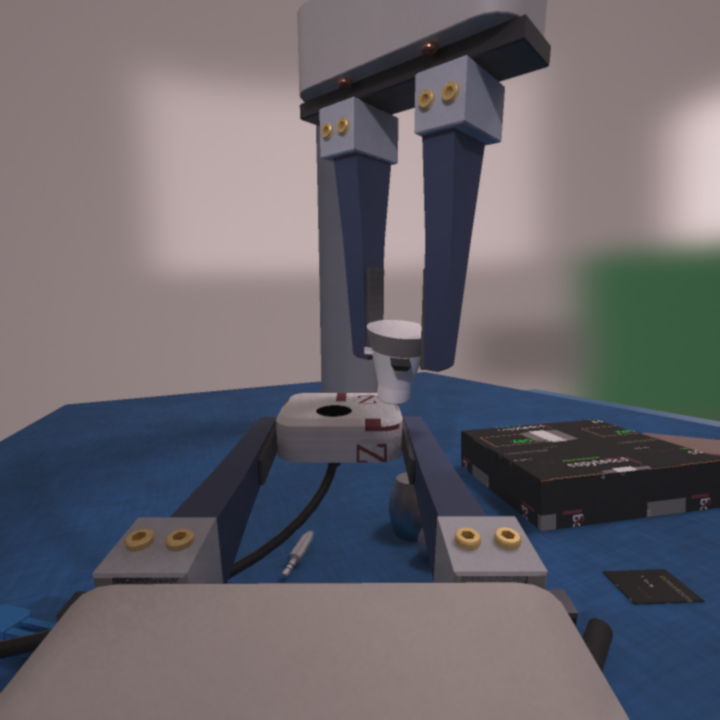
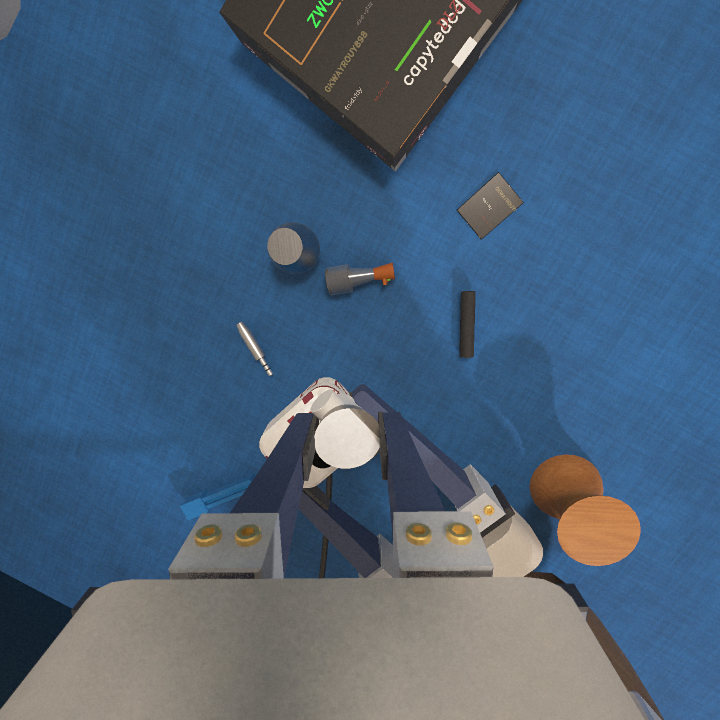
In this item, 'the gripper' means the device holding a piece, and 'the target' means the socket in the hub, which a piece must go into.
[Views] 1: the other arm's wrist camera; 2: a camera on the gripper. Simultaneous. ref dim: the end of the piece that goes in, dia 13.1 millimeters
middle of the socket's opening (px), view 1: (334, 410)
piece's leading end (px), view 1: (393, 396)
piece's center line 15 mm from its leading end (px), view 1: (396, 362)
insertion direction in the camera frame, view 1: [0.00, 0.98, 0.21]
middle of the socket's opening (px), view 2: (322, 455)
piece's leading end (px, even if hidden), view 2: (340, 406)
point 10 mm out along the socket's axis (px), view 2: (320, 466)
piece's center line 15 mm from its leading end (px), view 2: (344, 422)
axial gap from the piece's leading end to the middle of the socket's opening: 1.6 mm
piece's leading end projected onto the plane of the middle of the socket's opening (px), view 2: (341, 405)
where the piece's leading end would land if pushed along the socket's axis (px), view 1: (393, 400)
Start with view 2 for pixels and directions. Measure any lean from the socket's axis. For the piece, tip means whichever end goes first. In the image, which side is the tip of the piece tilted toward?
Left
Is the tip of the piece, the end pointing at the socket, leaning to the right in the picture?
No
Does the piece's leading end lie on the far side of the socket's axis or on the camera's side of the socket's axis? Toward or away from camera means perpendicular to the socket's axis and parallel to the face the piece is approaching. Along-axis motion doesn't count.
camera's side
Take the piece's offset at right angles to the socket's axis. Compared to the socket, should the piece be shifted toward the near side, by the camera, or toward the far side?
Toward the far side, 26.1 mm.
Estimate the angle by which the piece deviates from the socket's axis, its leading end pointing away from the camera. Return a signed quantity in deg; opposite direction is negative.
-2
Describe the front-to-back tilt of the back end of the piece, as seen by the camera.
Leaning away from the camera
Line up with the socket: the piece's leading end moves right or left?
left
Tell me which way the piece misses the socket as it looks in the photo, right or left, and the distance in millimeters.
Right, 4.6 millimeters
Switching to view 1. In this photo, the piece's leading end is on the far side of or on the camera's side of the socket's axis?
far side
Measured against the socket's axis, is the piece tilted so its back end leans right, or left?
right
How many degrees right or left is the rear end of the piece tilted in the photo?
4° right.
